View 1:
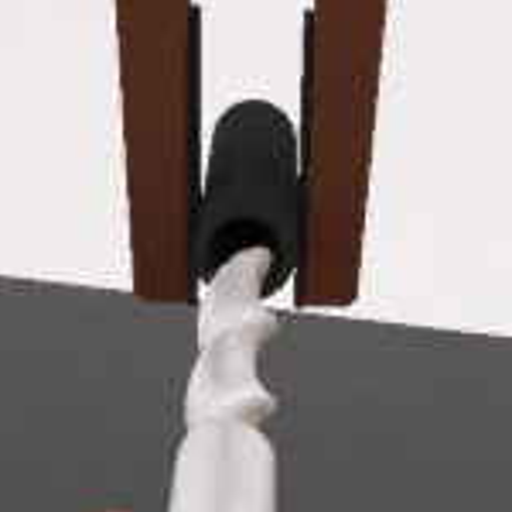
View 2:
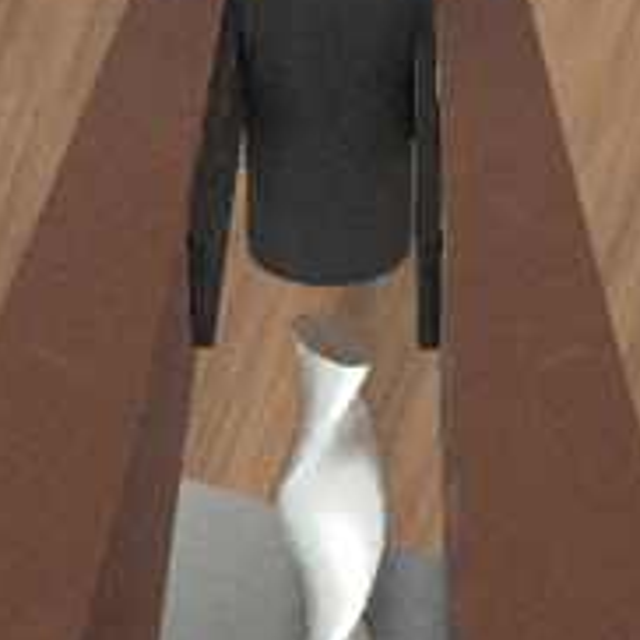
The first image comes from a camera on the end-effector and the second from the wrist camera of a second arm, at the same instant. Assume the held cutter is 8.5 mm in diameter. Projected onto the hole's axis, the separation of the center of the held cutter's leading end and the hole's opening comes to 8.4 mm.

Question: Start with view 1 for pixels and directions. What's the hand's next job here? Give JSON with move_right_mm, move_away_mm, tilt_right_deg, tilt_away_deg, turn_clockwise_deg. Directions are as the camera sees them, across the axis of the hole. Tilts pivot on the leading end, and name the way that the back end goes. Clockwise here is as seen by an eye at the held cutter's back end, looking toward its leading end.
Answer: {"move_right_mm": 0.0, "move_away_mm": 0.1, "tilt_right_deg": 0, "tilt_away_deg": 0, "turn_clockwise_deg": 0}
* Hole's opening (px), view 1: (244, 253)
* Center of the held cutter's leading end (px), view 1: (242, 276)
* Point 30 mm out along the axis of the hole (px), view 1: (237, 346)
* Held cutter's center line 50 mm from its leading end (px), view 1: (226, 463)
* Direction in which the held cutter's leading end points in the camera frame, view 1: [-0.01, -0.44, 0.90]
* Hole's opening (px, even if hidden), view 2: (329, 241)
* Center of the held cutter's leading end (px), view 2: (330, 340)
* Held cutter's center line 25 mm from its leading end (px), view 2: (331, 607)
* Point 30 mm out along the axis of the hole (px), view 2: (331, 571)
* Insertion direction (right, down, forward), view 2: [0.01, -0.92, -0.38]
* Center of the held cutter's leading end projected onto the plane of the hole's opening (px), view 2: (329, 241)
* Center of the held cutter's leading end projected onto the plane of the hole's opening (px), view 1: (244, 253)
